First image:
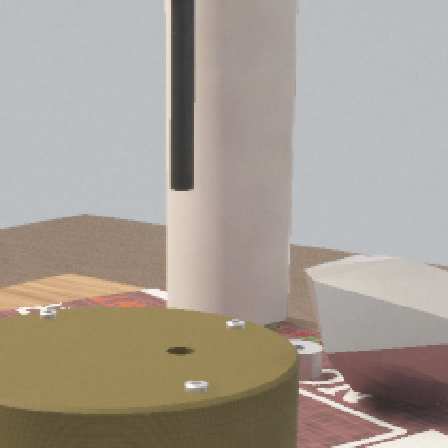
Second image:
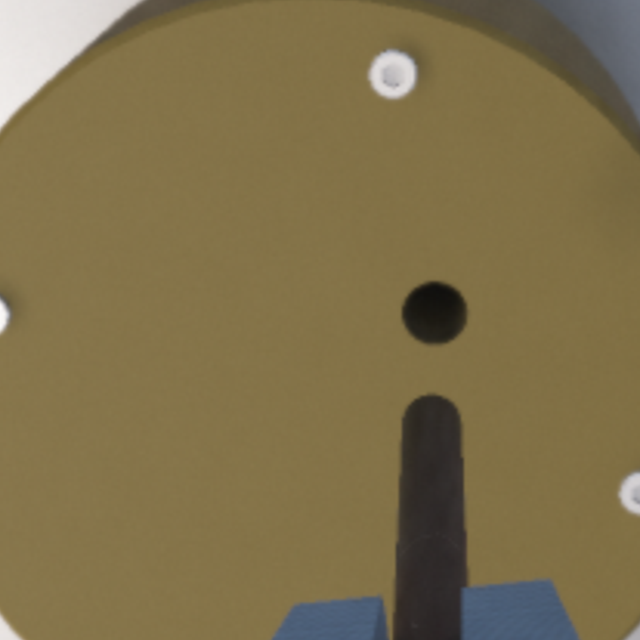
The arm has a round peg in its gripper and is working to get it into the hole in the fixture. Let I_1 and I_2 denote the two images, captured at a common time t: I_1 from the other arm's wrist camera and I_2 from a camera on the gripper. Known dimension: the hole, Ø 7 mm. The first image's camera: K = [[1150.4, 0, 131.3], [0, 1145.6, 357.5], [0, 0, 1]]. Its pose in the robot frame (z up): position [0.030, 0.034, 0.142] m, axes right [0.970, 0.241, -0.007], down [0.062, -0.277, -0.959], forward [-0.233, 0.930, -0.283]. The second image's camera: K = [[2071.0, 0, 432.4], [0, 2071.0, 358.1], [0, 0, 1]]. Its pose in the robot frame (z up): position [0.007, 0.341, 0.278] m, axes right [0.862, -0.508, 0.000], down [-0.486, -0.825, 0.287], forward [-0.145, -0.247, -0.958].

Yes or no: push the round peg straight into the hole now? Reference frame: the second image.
Yes. It's lined up and straight, so guide it straight in.
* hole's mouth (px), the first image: (180, 350)
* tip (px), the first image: (182, 189)
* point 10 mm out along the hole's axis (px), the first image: (180, 310)
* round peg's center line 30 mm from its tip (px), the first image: (182, 54)
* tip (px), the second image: (431, 422)
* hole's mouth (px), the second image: (434, 313)
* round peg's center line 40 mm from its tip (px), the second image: (431, 605)
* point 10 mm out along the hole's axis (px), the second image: (435, 339)
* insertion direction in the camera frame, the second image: [0.00, -0.29, 0.96]
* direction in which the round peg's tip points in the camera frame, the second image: [0.00, -0.29, 0.96]
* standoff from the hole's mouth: 38.3 mm
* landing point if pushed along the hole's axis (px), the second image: (431, 308)
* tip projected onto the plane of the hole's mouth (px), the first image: (181, 350)
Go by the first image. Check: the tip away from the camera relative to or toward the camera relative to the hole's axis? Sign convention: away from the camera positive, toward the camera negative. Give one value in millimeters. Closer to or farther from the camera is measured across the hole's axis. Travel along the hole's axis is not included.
+0.7
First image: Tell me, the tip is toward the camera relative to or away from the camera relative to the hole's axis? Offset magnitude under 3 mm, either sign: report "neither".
neither
